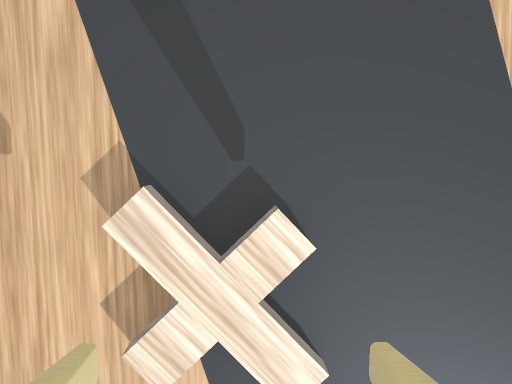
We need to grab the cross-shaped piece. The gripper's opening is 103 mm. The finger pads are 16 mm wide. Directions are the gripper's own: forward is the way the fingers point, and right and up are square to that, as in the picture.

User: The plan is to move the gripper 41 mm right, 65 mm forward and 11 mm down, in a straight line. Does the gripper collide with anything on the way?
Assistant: Yes

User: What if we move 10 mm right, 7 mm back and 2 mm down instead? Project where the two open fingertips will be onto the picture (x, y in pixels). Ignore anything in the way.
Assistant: [119, 377] and [401, 374]

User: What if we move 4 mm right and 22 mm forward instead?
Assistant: [126, 336] and [363, 335]

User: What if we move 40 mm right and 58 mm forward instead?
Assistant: [214, 305] and [407, 305]

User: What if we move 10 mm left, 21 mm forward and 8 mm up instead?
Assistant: [92, 318] and [332, 318]
